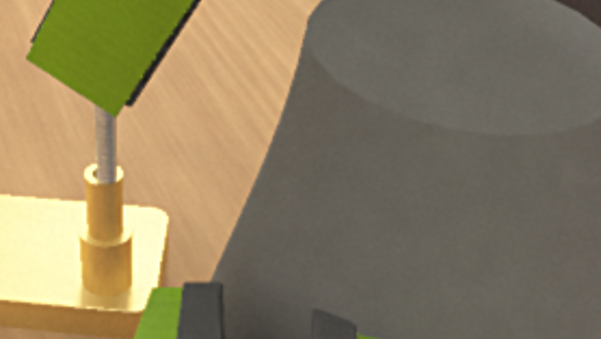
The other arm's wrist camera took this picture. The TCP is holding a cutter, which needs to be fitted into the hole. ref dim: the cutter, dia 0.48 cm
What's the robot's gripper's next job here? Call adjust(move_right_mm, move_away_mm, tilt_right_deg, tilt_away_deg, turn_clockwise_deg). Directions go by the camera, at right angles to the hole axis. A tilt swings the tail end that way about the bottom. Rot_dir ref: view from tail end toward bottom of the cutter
adjust(-0.7, 2.1, 0, 0, 0)
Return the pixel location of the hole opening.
[103, 173]
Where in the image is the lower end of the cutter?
[107, 178]
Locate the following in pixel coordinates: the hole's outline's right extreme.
[115, 173]
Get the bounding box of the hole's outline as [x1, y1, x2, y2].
[91, 166, 115, 180]
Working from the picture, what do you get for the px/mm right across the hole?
4.4
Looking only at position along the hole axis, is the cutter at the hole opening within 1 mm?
yes
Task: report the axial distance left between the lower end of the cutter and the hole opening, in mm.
0.2 mm
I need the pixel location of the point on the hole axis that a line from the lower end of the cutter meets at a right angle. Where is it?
[103, 173]
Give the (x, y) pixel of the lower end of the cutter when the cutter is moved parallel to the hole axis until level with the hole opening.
[107, 179]
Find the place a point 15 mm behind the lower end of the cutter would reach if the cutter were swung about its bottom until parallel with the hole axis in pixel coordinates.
[105, 122]
